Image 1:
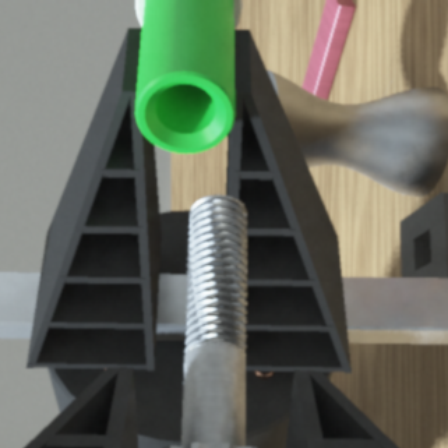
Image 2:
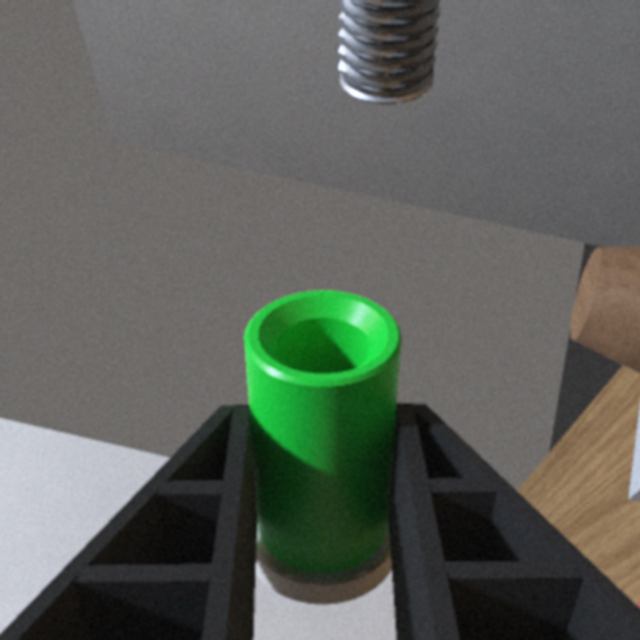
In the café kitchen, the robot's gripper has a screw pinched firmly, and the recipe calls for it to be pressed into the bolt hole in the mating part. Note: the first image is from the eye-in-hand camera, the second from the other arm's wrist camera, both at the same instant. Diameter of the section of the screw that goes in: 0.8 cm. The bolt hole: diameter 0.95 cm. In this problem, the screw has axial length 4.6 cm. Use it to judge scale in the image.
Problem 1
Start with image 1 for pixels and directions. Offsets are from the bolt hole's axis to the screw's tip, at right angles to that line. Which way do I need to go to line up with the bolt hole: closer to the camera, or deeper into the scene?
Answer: Deeper into the scene.
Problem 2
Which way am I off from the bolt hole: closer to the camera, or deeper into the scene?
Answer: Closer to the camera.
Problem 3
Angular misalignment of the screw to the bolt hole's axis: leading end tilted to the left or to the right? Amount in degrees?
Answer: 0.6° right
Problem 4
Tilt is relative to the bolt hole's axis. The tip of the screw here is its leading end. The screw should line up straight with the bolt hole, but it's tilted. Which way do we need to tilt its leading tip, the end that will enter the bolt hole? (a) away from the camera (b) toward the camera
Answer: a
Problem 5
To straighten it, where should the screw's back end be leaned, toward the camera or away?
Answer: It should be leaned toward the camera.
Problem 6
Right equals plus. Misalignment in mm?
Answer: 5 mm
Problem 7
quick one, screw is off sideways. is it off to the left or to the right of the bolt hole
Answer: to the right
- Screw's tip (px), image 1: (218, 211)
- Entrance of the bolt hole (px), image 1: (185, 116)
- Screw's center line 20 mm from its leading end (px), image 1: (215, 338)
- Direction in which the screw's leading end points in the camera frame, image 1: [0.02, -0.91, 0.40]
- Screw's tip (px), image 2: (386, 82)
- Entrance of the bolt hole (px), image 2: (323, 332)
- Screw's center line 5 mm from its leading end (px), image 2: (389, 21)
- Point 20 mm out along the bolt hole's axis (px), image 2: (323, 136)
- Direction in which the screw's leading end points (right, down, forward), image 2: [0.02, 0.62, 0.78]
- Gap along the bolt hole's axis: 23 mm
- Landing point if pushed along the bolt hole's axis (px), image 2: (374, 314)
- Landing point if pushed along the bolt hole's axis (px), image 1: (219, 100)
